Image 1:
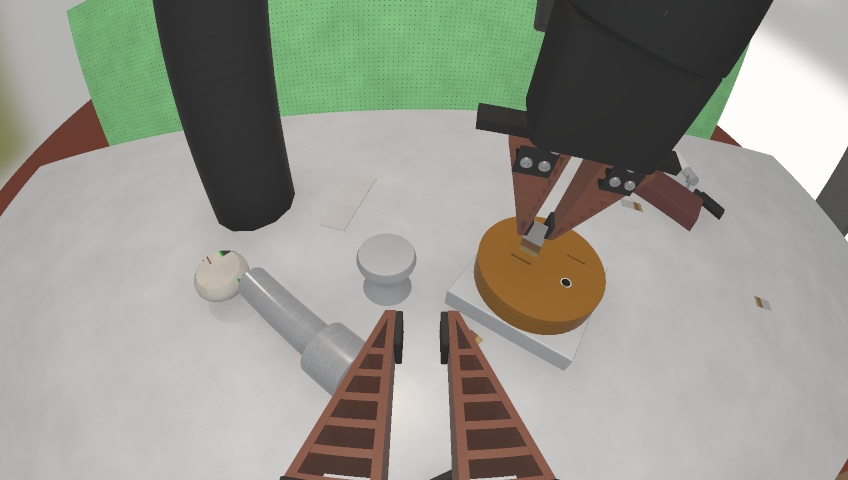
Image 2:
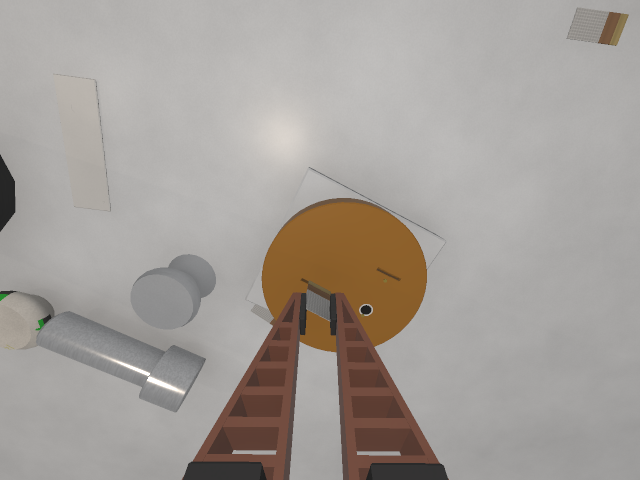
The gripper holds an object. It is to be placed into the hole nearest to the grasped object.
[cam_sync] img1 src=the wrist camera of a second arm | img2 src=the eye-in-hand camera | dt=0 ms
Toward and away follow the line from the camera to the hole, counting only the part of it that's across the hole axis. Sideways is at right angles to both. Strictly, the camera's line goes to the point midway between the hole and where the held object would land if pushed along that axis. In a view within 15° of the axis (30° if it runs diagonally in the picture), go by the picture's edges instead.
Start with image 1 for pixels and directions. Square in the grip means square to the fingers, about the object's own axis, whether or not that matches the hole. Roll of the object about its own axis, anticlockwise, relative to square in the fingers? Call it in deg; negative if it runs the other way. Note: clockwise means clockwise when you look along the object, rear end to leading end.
-29
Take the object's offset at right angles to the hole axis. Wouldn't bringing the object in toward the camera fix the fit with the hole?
Yes
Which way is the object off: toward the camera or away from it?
Away from the camera, 2.7 mm.
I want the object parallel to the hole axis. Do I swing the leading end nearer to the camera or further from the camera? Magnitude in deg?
0 deg
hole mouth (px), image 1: [520, 258]
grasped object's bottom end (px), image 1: [528, 253]
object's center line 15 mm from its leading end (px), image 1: [534, 236]
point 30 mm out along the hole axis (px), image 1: [533, 224]
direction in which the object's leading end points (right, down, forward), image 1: [-0.04, 0.70, 0.71]
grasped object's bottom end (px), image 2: [319, 286]
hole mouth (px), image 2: [313, 285]
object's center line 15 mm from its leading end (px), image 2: [318, 300]
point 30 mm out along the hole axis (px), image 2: [310, 317]
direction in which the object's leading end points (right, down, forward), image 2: [0.04, -0.28, 0.96]
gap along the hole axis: 4.4 mm
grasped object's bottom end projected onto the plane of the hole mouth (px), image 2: [320, 282]
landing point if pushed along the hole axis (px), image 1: [526, 257]
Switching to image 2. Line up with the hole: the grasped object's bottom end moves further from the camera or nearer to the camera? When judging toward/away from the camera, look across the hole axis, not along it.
further
